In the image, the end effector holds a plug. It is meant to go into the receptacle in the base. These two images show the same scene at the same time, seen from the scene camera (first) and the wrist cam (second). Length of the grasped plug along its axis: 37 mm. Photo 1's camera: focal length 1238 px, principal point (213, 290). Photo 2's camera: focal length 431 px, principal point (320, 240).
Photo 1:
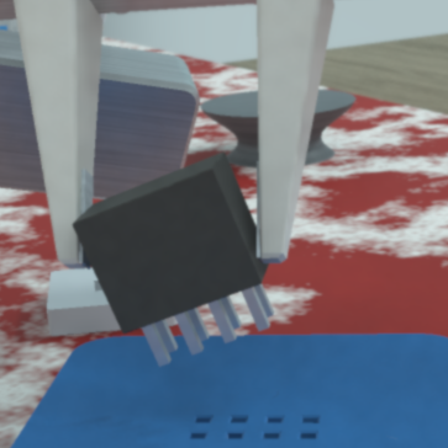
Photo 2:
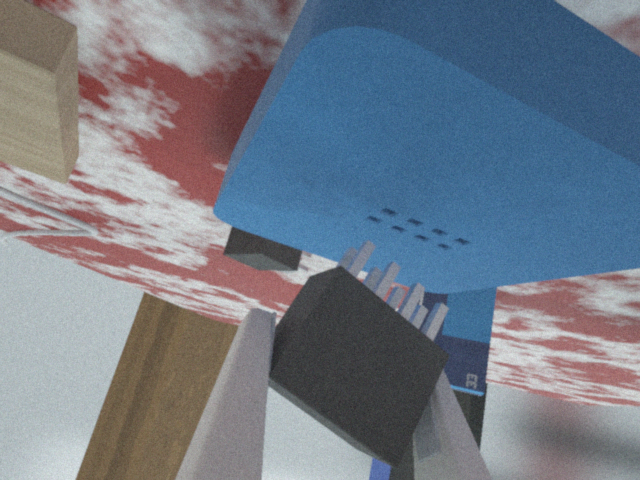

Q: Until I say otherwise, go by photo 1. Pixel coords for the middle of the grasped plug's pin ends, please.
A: (217, 339)
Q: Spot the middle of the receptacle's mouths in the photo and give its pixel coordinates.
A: (254, 426)
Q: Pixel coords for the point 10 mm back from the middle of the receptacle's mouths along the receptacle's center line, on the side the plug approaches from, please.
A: (252, 384)
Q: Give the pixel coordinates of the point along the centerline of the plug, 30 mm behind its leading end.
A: (162, 217)
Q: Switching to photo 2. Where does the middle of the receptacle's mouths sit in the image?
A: (417, 230)
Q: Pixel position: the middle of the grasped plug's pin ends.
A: (397, 277)
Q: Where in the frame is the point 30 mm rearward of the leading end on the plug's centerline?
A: (335, 386)
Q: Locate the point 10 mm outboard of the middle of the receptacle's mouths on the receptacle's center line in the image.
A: (411, 264)
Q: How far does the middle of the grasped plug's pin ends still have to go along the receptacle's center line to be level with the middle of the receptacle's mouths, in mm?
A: 17 mm
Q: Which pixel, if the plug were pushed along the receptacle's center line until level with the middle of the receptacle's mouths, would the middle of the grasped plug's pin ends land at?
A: (409, 213)
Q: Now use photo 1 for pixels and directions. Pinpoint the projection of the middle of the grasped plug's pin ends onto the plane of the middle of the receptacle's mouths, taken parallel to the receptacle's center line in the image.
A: (221, 410)
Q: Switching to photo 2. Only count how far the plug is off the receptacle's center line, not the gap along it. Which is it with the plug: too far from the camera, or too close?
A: Too close to the camera, 11 mm.
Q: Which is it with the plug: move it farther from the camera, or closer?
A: Move it farther from the camera, 11 mm.
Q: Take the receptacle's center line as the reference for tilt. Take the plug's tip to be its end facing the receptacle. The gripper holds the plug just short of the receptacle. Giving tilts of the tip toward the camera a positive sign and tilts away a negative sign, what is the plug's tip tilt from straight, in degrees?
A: -12°
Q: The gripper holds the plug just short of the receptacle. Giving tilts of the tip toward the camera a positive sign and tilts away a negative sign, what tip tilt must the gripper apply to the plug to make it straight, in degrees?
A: +12°
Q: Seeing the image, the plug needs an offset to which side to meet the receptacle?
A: The right
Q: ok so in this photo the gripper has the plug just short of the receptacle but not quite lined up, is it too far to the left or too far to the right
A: too far to the left
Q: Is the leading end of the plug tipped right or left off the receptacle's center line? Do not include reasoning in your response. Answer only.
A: right
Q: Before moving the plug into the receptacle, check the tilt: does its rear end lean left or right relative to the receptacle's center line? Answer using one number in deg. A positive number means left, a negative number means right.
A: 17
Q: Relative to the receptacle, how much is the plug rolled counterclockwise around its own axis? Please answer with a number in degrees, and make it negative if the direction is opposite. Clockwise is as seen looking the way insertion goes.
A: -1
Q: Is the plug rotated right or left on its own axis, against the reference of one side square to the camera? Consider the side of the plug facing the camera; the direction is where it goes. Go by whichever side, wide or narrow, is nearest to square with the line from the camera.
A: right
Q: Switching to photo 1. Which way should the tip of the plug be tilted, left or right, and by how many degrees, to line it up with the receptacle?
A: Left, 20 degrees
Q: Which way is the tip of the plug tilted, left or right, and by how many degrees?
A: Right, 20 degrees
